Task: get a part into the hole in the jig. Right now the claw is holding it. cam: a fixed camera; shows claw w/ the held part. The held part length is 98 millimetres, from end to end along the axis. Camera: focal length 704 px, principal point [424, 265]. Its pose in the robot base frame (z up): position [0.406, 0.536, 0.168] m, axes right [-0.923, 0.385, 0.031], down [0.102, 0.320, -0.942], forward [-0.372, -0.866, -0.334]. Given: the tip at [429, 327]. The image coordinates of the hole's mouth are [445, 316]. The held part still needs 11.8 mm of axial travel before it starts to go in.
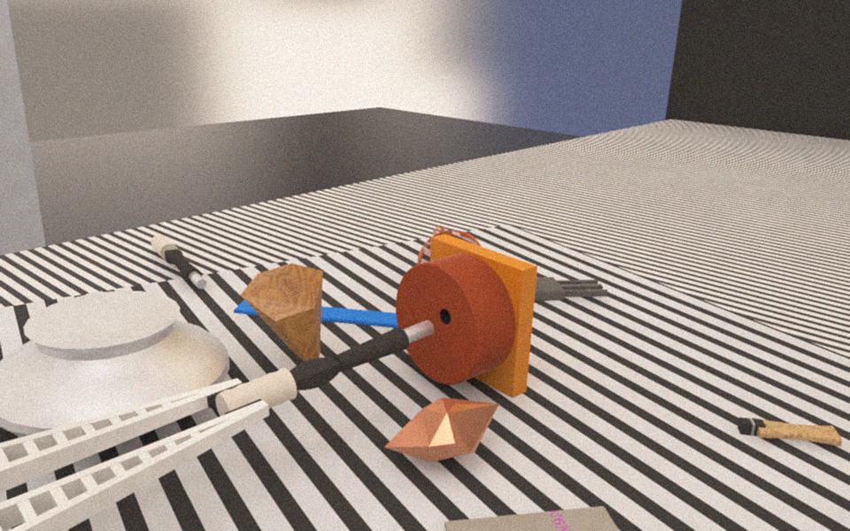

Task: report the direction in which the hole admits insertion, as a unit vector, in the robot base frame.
[-0.95, -0.32, 0.00]
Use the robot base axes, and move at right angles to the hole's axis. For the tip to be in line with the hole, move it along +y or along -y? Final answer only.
-y
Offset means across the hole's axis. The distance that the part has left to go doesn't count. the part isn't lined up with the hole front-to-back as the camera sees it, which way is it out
forward, toward the camera
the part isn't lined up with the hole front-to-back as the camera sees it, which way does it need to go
back, away from the camera
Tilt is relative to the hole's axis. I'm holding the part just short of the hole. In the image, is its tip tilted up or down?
Up
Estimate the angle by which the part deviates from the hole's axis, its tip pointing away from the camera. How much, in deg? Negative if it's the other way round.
-1
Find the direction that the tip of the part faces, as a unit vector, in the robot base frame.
[-0.95, -0.32, 0.05]
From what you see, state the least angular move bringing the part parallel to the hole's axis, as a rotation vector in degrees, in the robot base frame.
[1, -3, 0]
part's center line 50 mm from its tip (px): [334, 364]
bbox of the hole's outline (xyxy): [439, 308, 450, 324]
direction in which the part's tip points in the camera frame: [0.75, -0.24, 0.61]
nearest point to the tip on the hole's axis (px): [425, 323]
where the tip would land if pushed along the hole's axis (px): [449, 320]
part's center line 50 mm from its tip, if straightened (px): [334, 359]
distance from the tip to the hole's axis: 2.7 mm
